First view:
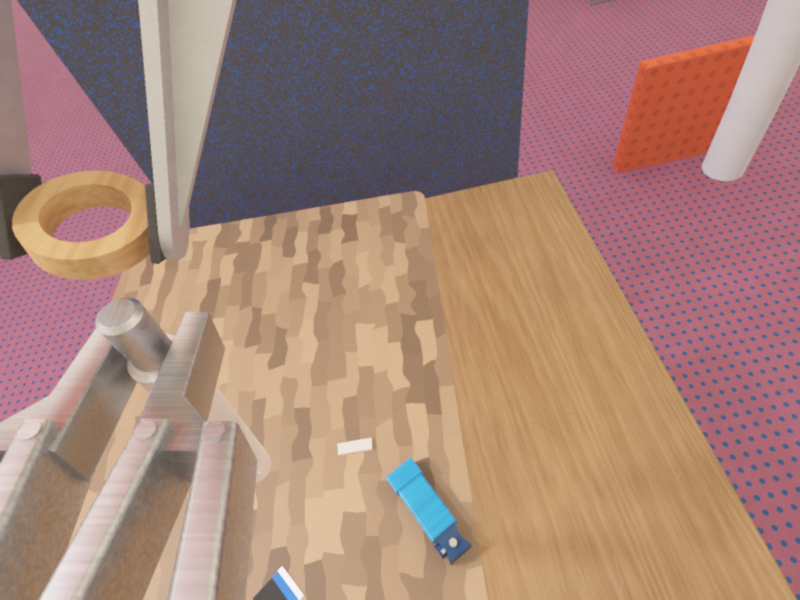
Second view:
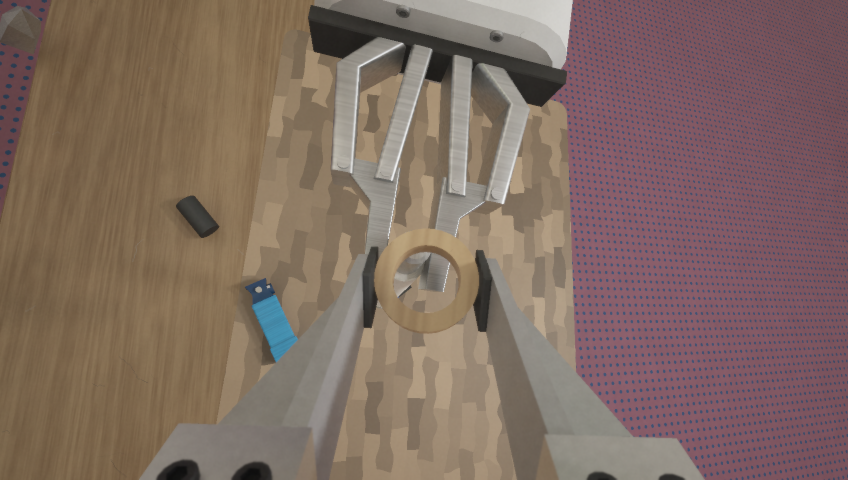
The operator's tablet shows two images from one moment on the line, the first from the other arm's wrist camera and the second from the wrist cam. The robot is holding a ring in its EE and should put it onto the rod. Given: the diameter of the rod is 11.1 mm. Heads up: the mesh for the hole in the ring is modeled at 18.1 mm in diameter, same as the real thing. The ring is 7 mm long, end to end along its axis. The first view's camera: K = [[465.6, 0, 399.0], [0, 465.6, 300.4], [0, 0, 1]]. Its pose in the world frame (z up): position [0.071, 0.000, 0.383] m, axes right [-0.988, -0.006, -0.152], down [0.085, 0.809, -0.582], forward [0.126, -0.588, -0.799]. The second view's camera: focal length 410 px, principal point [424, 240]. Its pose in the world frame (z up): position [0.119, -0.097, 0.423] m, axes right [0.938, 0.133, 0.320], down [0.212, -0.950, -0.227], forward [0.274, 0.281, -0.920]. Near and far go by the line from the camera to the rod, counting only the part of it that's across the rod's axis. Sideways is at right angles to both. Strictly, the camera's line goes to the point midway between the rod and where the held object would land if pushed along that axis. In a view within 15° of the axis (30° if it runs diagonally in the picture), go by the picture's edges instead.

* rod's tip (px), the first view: [116, 312]
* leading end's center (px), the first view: [97, 233]
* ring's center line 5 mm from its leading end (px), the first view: [89, 218]
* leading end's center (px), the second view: [426, 283]
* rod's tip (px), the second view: [415, 246]
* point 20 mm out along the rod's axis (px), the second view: [427, 228]
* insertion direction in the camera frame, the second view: [-0.19, 0.25, 0.95]
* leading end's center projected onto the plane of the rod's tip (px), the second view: [418, 289]
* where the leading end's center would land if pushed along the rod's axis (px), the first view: [124, 269]
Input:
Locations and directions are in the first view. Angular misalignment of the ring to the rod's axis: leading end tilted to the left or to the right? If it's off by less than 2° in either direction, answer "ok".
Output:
left
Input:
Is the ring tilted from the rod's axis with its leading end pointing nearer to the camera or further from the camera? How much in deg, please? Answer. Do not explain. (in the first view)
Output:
further, 8°
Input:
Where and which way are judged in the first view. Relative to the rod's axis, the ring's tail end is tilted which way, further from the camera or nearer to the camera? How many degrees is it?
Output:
nearer, 8°
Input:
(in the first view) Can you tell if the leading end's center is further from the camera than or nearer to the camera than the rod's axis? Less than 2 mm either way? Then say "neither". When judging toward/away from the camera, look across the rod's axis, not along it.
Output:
further
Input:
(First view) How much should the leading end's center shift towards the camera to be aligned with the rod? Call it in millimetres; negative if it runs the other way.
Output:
11.6
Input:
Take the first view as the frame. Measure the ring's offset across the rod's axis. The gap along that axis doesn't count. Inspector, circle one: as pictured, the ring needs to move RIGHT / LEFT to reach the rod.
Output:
Left
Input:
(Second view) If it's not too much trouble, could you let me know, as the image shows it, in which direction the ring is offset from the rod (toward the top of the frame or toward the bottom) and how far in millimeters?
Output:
Toward the bottom of the frame, 13.9 mm
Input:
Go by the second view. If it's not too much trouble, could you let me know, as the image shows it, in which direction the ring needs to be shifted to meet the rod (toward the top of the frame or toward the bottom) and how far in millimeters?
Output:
Toward the top of the frame, 13.9 mm
